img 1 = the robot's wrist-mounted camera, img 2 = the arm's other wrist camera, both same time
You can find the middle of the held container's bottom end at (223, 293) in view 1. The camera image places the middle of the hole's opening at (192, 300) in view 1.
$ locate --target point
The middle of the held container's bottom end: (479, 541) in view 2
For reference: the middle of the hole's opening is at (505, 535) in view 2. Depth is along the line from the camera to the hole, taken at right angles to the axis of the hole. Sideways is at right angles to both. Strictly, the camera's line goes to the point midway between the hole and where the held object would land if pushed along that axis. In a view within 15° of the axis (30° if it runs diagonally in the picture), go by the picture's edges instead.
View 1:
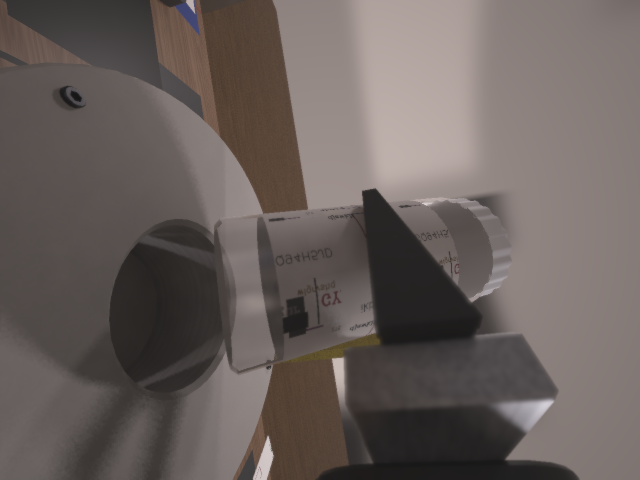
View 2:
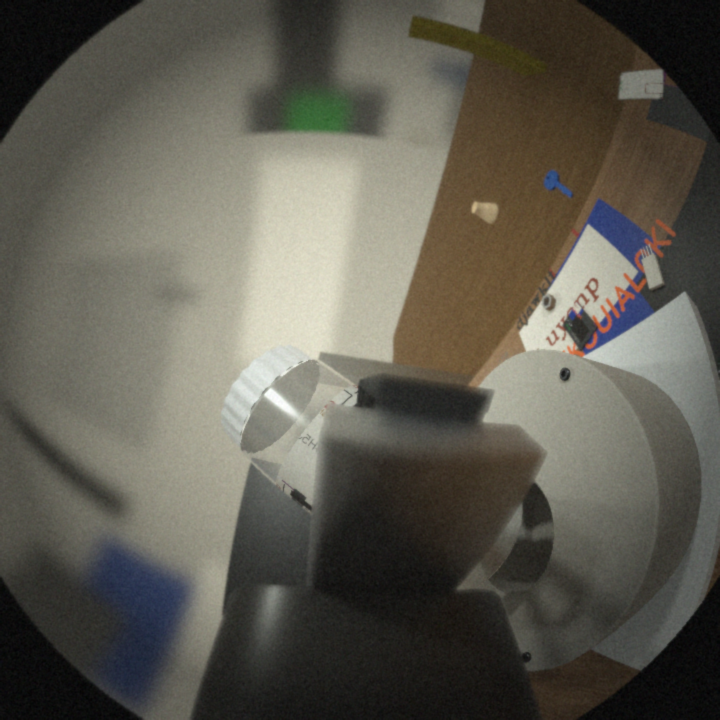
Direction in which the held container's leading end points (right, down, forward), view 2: [0.81, 0.53, -0.25]

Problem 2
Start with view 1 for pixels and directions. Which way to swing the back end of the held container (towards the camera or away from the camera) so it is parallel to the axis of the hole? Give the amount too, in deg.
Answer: Towards, 29°

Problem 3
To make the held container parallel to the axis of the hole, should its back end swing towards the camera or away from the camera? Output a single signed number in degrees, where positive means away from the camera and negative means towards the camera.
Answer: -29

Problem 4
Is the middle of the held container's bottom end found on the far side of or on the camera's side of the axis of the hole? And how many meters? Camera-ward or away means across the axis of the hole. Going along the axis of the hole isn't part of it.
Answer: Camera's side, 0.001 m
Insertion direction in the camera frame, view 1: [-0.98, 0.16, 0.14]
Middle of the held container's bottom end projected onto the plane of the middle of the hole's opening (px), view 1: (190, 297)
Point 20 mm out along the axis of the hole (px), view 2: (467, 540)
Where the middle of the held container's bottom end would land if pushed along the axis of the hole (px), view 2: (504, 538)
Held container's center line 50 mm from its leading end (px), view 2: (385, 485)
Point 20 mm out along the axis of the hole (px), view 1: (242, 293)
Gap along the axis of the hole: 0.013 m
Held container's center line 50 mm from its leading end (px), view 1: (348, 268)

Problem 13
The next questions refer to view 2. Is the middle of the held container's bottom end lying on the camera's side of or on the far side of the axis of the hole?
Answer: Far side
